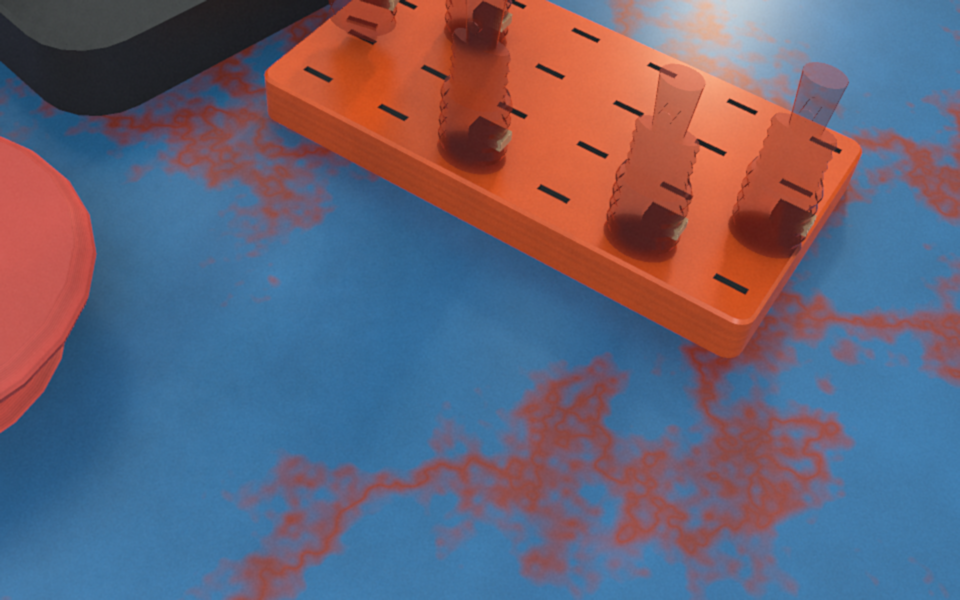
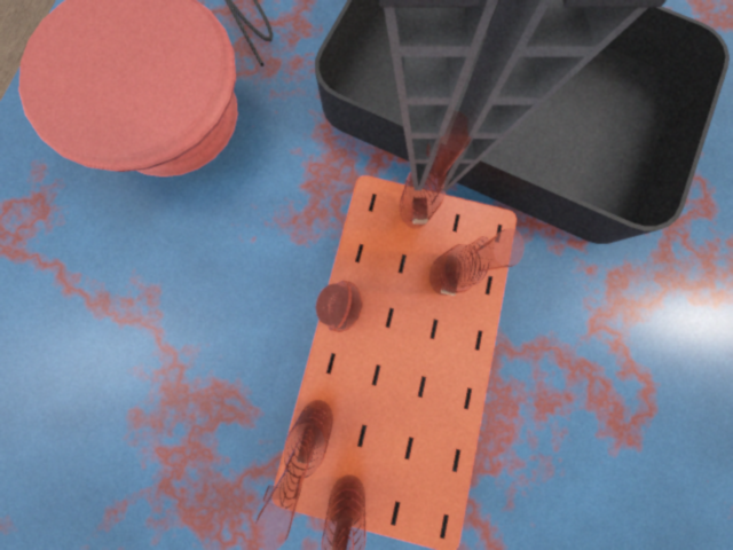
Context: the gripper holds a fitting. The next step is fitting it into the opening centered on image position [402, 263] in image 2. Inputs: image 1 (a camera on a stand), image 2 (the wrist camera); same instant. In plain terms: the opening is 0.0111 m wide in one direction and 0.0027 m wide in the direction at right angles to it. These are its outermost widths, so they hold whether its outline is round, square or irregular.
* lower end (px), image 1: (361, 36)
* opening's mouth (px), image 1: (435, 72)
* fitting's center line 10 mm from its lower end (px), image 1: (362, 13)
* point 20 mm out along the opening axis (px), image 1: (438, 26)
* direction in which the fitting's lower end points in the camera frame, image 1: [-0.10, 0.61, 0.79]
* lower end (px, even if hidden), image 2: (412, 212)
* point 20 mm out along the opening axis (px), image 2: (408, 256)
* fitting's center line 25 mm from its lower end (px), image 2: (422, 195)
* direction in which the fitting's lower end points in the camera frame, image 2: [0.00, 0.10, 0.99]
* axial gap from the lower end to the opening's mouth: 1 mm
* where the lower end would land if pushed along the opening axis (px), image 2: (412, 213)
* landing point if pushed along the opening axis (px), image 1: (361, 38)
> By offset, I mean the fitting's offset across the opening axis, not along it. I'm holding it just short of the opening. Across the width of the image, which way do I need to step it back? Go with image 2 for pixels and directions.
To the left.
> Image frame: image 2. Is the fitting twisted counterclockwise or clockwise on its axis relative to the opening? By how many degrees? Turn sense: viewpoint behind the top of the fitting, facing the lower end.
counterclockwise, 14°
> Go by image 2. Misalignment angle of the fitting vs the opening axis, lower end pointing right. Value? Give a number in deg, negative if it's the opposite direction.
1
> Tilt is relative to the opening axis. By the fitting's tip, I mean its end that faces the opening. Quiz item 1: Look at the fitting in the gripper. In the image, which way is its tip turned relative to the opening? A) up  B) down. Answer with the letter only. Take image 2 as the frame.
A
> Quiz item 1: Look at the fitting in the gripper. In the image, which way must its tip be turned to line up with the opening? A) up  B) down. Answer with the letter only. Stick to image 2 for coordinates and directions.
B
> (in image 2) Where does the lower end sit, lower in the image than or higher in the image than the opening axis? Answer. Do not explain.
higher
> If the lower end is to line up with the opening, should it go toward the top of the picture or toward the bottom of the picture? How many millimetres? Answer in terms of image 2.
down, 30 mm
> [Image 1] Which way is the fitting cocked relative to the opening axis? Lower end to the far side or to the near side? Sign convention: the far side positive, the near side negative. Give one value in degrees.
1
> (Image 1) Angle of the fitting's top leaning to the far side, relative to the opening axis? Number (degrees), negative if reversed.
-1
